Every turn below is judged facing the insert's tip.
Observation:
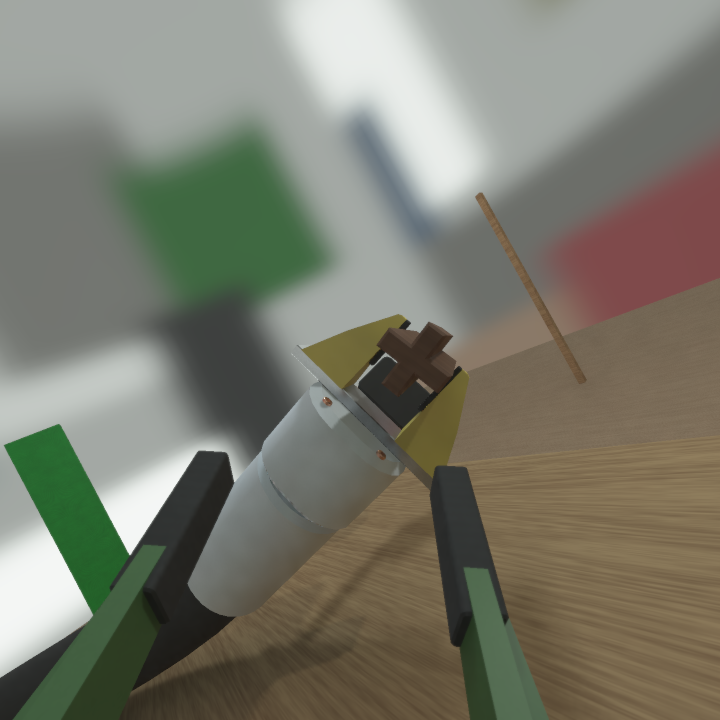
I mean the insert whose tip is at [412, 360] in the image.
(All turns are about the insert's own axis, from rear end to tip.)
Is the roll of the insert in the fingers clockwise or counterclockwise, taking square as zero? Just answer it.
counterclockwise
